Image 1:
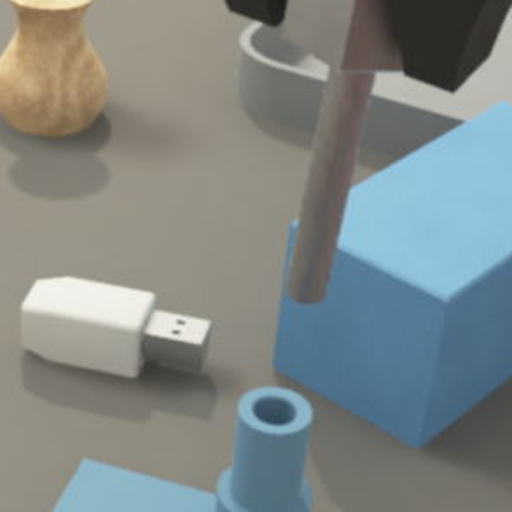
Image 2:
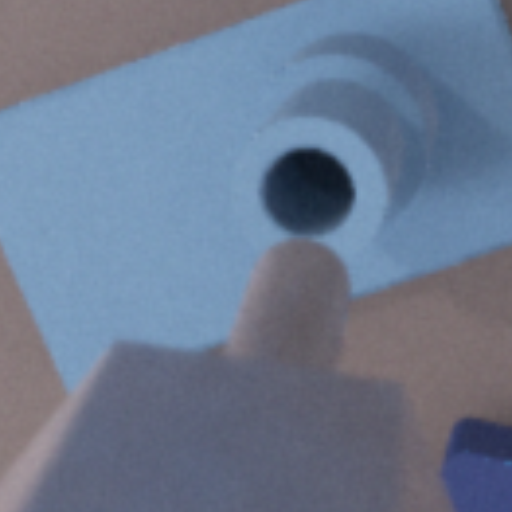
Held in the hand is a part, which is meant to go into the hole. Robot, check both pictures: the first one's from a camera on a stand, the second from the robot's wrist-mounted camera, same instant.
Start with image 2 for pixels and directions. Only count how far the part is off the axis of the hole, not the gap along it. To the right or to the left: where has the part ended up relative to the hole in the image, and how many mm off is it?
To the right, 3 mm
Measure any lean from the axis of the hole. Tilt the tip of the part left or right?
Right
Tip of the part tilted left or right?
Left
